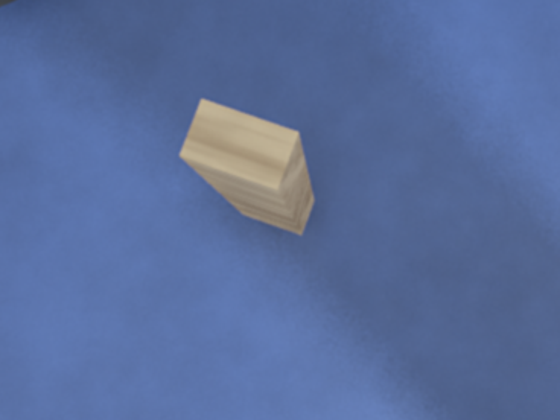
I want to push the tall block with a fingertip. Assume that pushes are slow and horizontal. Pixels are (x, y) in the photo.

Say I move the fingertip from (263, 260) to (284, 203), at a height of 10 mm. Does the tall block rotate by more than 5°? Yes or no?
Yes
